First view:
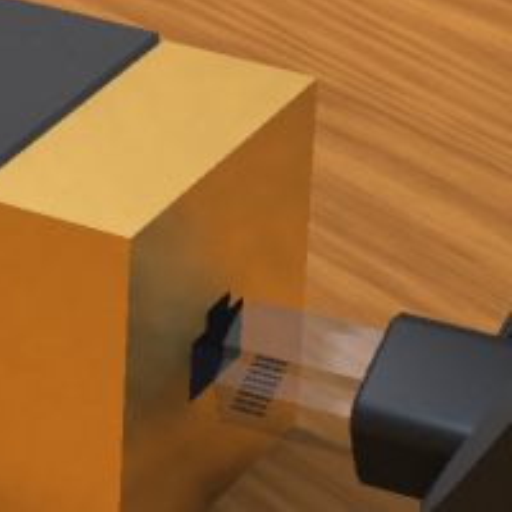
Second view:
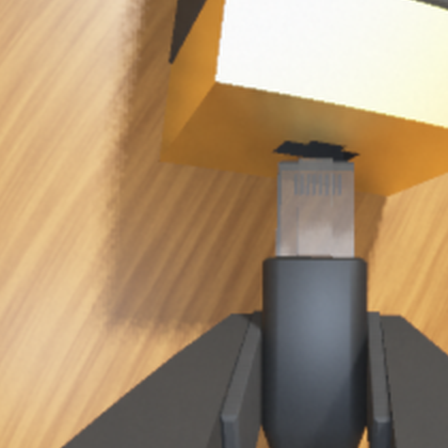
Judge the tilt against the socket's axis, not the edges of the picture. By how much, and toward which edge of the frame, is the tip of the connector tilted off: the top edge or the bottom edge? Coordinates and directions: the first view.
2° toward the bottom edge
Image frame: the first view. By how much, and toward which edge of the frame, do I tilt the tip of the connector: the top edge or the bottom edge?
2° toward the top edge
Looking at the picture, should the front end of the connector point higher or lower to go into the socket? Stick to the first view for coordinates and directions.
higher
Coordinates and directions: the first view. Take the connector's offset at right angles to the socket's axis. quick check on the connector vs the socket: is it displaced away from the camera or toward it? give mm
away from the camera, 1.1 mm
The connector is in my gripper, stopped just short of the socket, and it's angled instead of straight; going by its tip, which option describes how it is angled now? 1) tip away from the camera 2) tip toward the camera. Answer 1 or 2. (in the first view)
2
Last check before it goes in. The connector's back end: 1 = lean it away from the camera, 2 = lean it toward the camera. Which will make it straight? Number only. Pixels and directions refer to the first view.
2
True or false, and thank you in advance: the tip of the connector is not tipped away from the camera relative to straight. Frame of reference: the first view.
True
